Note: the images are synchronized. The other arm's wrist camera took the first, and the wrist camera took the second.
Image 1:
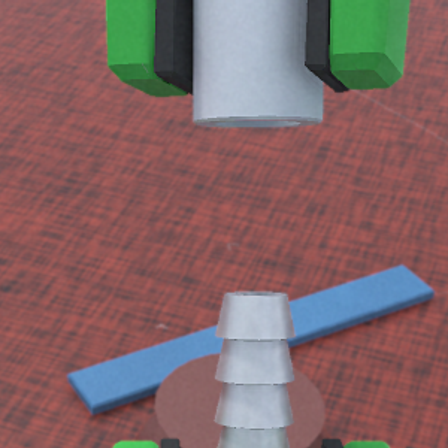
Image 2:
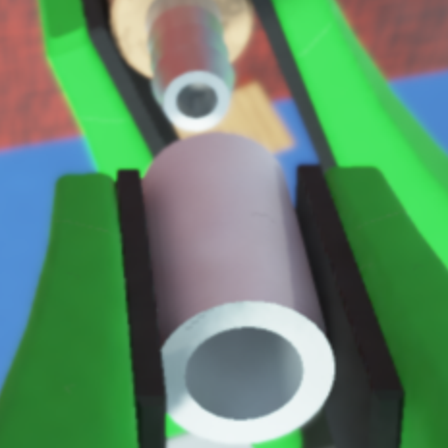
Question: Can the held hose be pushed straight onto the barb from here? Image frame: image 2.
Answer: Yes. It's lined up and straight, so push it straight on.
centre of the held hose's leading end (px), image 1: [257, 123]
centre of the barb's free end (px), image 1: [255, 294]
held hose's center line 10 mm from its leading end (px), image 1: [258, 29]
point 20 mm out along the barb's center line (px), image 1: [258, 110]
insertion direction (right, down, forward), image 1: [0.00, 0.99, 0.13]
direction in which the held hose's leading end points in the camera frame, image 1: [0.00, 0.99, 0.13]
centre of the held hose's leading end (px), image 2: [213, 194]
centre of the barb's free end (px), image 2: [196, 101]
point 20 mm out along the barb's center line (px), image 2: [215, 203]
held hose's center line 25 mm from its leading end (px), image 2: [242, 362]
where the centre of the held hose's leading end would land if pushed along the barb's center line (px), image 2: [196, 100]
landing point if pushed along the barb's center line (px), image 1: [255, 294]
